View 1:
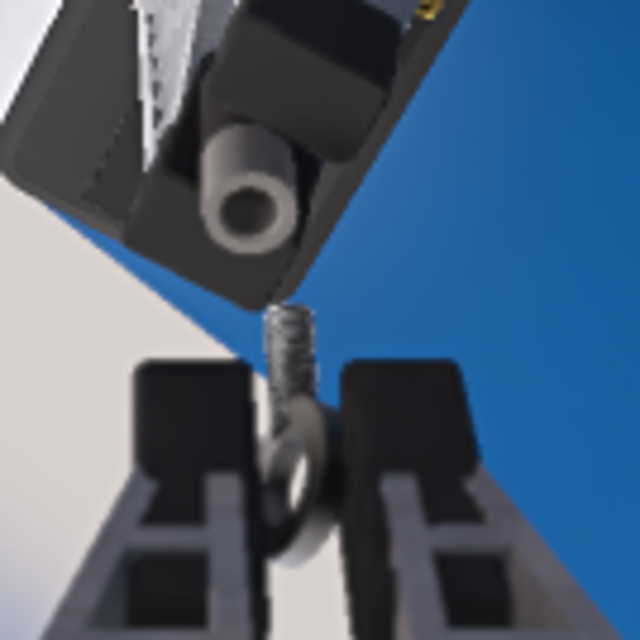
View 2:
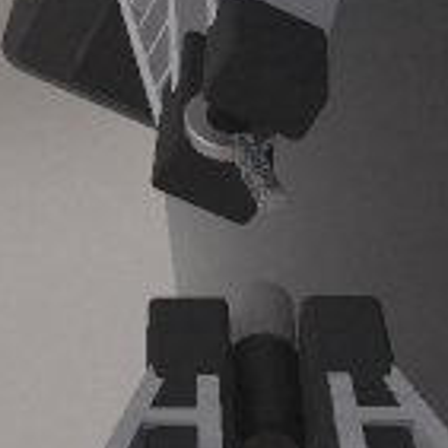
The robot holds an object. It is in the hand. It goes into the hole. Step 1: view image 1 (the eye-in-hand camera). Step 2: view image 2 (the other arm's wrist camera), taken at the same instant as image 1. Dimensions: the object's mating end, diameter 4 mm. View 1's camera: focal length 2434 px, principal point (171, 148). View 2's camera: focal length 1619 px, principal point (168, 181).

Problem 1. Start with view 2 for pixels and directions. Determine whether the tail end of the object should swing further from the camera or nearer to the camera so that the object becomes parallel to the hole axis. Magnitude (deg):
11° further
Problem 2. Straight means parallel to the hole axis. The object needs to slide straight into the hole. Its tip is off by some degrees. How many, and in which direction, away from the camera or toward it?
11 degrees, away from the camera.
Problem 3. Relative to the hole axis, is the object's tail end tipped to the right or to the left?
left
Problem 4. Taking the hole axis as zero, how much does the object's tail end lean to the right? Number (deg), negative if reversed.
-17
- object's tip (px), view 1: (289, 315)
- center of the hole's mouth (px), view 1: (250, 213)
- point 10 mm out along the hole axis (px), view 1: (254, 273)
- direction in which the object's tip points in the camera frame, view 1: [-0.01, -0.76, 0.65]
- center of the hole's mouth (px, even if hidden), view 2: (259, 307)
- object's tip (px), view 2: (272, 202)
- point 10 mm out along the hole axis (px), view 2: (255, 255)
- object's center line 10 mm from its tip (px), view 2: (245, 150)
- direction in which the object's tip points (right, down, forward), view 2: [0.32, 0.68, -0.66]
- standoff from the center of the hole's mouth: 19.1 mm
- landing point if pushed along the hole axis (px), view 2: (281, 298)
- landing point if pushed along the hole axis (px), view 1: (278, 197)
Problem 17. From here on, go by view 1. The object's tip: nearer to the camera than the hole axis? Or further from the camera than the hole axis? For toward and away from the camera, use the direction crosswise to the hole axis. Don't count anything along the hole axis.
nearer
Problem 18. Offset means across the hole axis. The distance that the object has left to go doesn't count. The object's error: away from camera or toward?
Toward the camera.
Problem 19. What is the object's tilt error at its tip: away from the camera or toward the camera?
The tip is off by 21° toward the camera.
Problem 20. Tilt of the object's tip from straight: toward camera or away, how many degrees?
Toward, 21°
